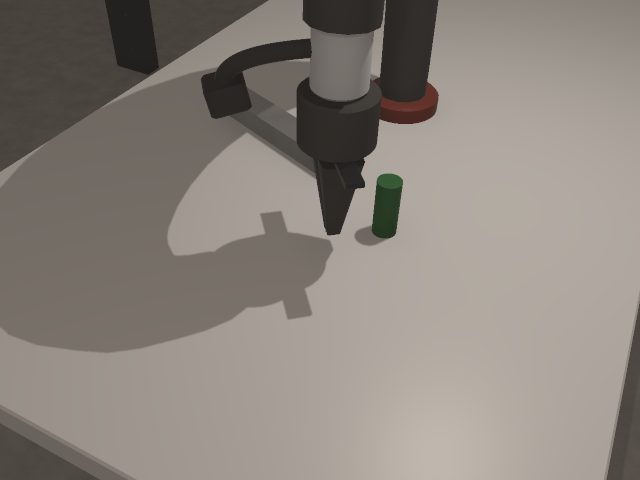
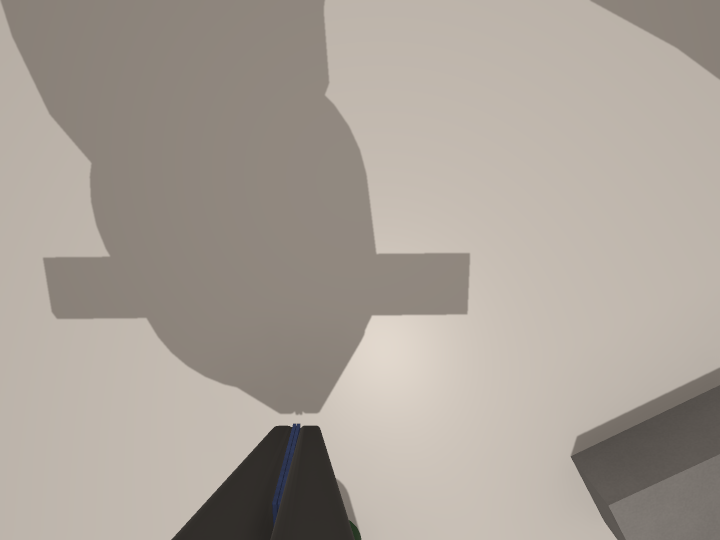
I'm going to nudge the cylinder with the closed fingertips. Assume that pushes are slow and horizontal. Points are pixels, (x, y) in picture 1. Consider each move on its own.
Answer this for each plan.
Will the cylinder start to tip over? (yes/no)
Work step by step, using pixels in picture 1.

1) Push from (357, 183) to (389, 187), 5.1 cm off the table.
Center of mass: (386, 206)
The push is 5.1 cm up, and the edge of the base is 1.2 cm past the center of mass.
Tipping takes table friction over about 0.2, and most tables have more.
Answer: yes

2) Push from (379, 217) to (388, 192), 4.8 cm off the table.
Center of mass: (386, 206)
The push is 4.8 cm up, and the edge of the base is 1.2 cm past the center of mass.
Tipping takes table friction over about 0.2, and most tables have more.
Answer: yes
